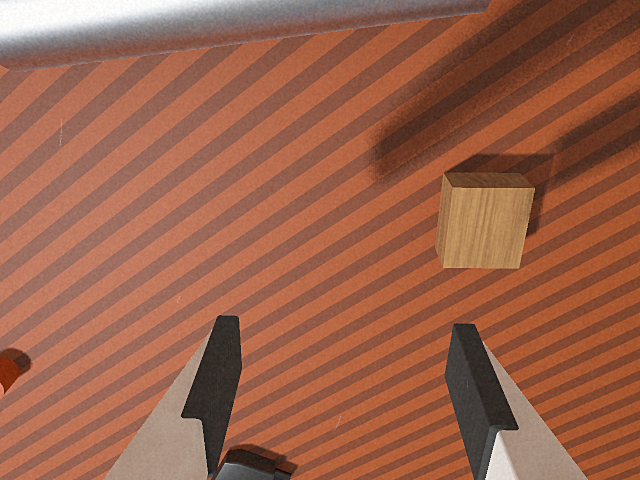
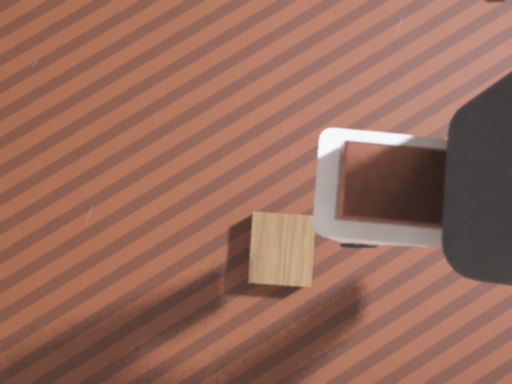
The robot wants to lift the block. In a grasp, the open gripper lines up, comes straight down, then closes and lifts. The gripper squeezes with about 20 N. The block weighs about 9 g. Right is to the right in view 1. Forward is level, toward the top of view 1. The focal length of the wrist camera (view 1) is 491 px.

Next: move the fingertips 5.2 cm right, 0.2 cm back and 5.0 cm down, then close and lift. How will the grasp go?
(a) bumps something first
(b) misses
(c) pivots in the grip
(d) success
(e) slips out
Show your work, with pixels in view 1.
Open fingertips: [407, 262] and [563, 267]
Their height above the table: 2.1 cm
Way in: clear.
Between the pads: nothing. They close 0.4 cm short of it.
Answer: b
